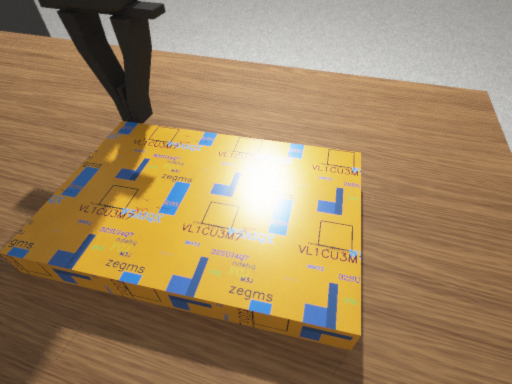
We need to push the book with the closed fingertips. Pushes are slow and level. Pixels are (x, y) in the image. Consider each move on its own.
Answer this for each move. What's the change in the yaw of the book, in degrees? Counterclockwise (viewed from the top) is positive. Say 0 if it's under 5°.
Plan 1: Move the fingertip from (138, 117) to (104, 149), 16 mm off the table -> 15
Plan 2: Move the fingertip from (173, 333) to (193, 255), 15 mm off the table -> 0
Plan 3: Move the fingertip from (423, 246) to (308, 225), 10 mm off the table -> 0
